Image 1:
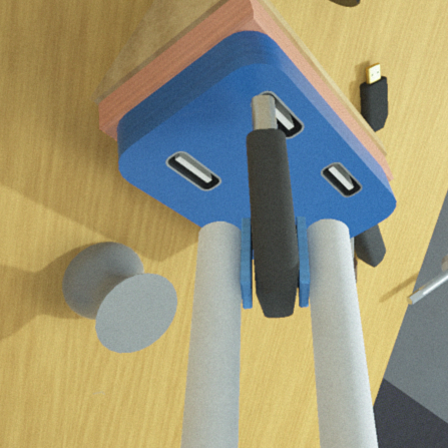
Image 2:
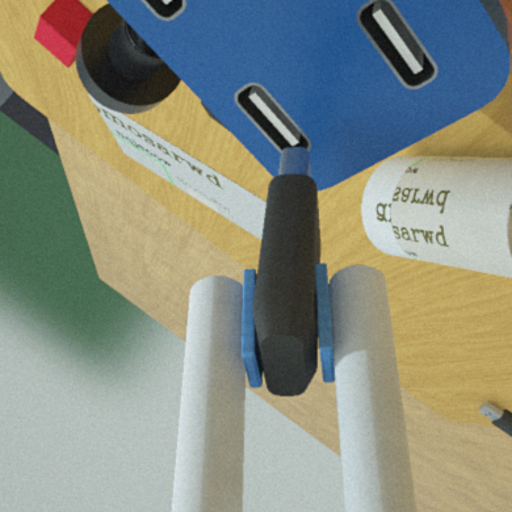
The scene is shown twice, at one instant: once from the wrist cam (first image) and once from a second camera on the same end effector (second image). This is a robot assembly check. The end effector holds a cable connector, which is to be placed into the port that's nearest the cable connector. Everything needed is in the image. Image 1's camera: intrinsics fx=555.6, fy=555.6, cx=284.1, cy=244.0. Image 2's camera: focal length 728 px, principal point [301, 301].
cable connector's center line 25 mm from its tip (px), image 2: [292, 261]
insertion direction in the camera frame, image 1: [-0.20, -0.80, 0.56]
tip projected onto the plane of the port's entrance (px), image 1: [256, 94]

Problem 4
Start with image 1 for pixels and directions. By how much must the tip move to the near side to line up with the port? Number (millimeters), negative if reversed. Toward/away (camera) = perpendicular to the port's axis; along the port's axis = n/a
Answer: -9

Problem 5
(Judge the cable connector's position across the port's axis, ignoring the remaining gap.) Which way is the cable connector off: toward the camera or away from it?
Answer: Toward the camera, 9 mm.
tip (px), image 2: [297, 184]
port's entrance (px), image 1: [278, 116]
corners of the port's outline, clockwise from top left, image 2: [233, 96], [255, 81], [312, 146], [289, 159]
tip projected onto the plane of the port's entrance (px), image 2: [304, 155]
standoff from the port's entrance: 10 mm

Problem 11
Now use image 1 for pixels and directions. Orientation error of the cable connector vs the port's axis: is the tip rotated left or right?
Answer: right

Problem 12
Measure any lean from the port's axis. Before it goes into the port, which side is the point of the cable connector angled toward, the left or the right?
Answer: It's angled toward the right.
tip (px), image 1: [262, 120]
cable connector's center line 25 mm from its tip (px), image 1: [269, 202]
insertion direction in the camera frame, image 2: [0.15, -0.74, 0.66]

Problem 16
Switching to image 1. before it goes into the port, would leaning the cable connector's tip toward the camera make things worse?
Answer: yes

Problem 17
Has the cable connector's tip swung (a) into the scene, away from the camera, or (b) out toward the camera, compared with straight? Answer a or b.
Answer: b
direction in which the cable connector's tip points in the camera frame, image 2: [0.04, -0.67, 0.74]
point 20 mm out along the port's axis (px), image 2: [255, 182]

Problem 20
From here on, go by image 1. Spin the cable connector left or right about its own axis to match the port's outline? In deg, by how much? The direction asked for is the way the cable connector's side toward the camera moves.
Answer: 34 deg left

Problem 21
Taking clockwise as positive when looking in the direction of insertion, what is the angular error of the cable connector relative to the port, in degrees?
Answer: 34°
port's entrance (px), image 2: [273, 122]
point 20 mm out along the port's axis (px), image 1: [293, 168]

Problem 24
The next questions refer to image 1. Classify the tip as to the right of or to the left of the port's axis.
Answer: left

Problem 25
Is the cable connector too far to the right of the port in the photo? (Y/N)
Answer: N
